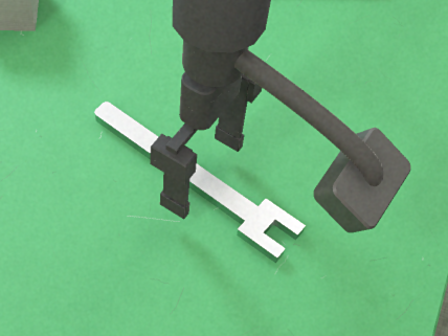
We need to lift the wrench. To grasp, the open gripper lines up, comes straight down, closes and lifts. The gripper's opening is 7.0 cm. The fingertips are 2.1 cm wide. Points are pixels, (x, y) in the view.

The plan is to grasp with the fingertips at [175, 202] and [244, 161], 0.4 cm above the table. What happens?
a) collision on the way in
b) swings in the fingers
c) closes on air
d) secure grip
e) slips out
d
